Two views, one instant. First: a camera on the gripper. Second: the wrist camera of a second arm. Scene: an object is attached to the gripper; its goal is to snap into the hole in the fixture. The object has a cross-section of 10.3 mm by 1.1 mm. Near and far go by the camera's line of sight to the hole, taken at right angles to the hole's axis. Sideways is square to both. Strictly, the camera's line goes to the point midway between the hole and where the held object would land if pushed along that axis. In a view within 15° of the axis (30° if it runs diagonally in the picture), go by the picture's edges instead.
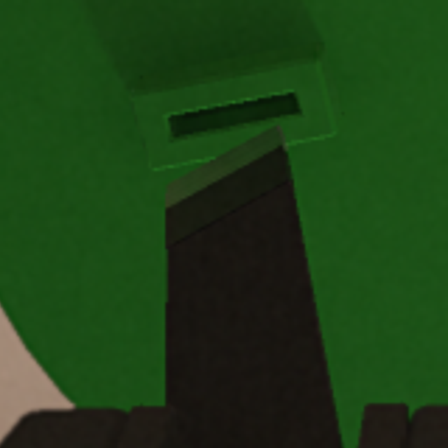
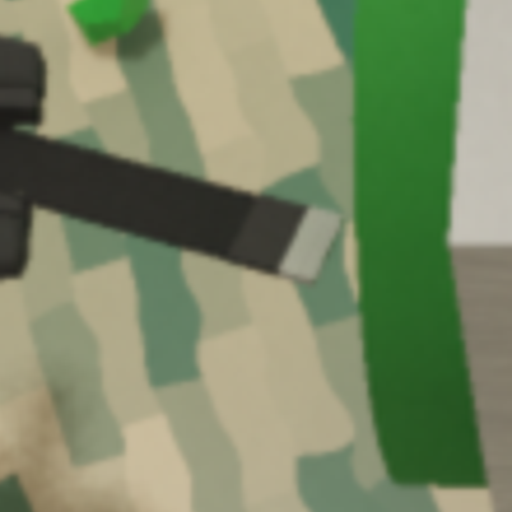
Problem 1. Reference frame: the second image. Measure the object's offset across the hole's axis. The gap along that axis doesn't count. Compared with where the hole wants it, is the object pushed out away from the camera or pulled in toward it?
Pulled in

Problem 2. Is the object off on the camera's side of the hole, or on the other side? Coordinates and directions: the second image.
the camera's side

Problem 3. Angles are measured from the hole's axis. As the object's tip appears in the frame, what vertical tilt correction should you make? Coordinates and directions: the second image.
Tip tilted up

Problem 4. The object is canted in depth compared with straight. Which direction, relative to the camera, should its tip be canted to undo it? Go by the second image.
Away from the camera

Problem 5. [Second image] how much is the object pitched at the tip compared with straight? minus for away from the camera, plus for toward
+3°

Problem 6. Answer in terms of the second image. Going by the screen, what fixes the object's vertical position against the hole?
Bring it lower

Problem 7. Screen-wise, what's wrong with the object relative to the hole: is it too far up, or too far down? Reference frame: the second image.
It's too far up on the screen.

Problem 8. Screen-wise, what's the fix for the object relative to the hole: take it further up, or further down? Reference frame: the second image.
Take it further down on the screen.
